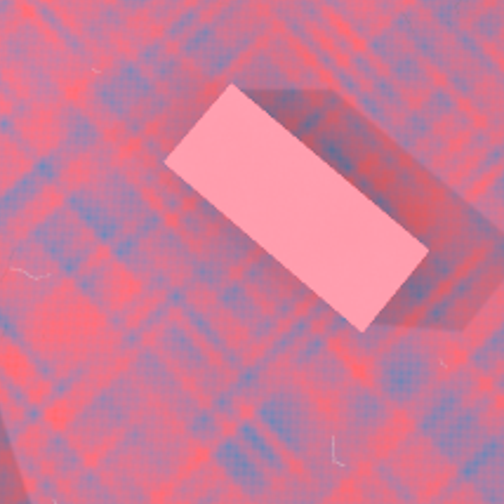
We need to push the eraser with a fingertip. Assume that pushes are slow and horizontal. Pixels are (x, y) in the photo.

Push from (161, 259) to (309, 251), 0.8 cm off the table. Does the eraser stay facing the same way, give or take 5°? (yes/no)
no
